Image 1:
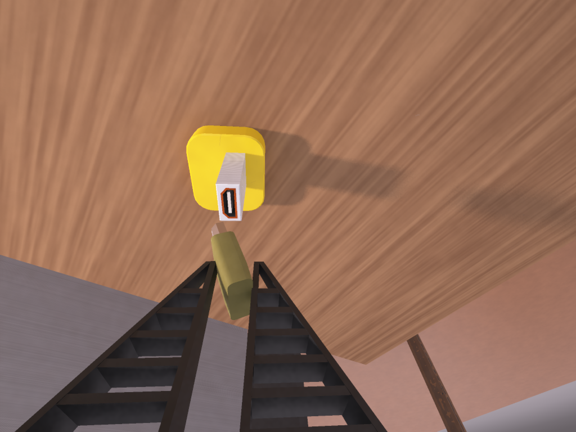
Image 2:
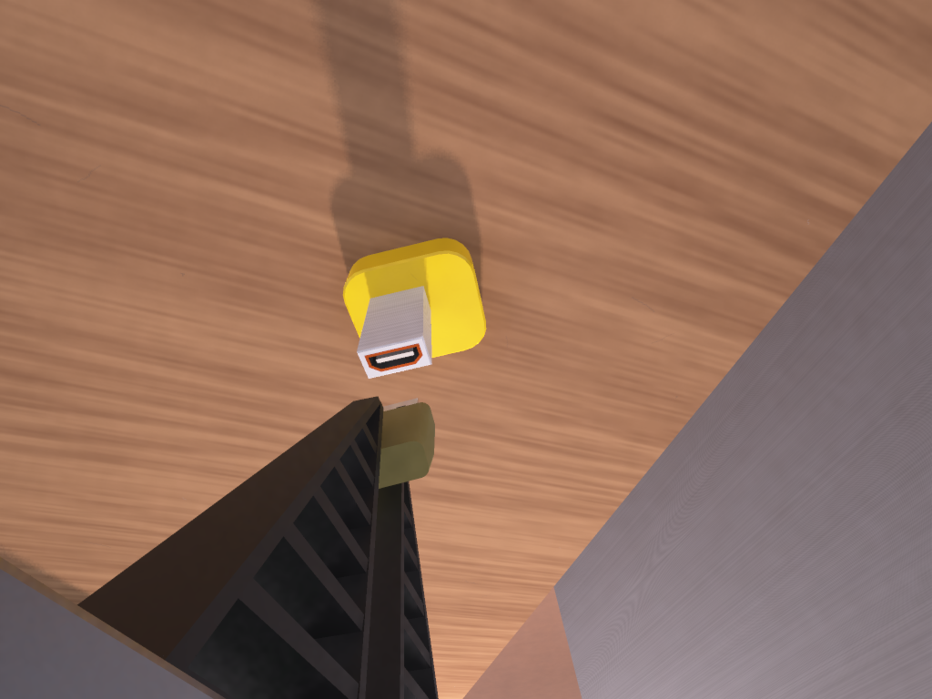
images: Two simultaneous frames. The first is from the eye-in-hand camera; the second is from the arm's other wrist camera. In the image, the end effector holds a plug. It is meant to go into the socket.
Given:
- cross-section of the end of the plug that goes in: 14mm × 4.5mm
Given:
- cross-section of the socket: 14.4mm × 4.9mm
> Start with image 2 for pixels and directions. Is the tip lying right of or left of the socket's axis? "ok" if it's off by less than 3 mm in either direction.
ok

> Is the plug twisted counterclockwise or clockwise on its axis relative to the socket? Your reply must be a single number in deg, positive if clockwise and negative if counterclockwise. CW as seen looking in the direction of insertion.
0.1

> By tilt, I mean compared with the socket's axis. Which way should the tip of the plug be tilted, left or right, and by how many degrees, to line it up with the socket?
Left, 4.6 degrees

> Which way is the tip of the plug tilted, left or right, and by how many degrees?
Right, 4.6 degrees

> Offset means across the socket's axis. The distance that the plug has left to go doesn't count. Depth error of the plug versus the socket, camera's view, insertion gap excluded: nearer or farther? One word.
farther

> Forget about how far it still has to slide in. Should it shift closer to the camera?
Yes

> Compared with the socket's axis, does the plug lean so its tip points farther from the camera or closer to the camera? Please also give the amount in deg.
farther, 20.9 degrees

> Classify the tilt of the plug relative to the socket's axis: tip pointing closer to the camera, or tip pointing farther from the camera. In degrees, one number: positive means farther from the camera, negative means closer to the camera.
20.9
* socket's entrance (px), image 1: (229, 203)
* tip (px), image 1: (218, 236)
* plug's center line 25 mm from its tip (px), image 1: (237, 288)
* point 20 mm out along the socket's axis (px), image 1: (223, 232)
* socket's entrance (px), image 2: (394, 358)
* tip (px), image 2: (392, 412)
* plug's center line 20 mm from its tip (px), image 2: (381, 447)
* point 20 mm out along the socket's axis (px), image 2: (390, 403)
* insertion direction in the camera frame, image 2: [-0.08, -0.54, 0.84]
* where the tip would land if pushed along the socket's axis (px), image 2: (397, 362)
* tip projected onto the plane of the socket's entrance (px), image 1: (226, 204)
